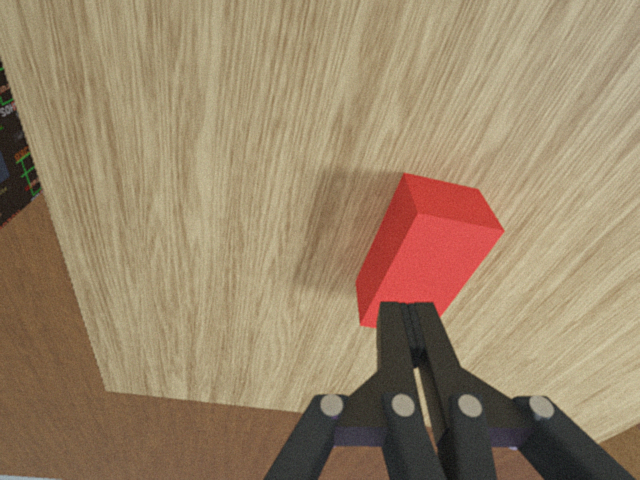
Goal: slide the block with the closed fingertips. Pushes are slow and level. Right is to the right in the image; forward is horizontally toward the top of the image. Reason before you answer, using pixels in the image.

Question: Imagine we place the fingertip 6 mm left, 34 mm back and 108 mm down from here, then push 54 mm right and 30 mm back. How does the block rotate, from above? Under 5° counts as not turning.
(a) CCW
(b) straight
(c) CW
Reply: Center of mass: (416, 260)
Path: (353, 200) to (435, 240)
Looking along the push, its line passes 21 mm left of the center of mass.
Pushing on the left turns it clockwise.
Answer: c
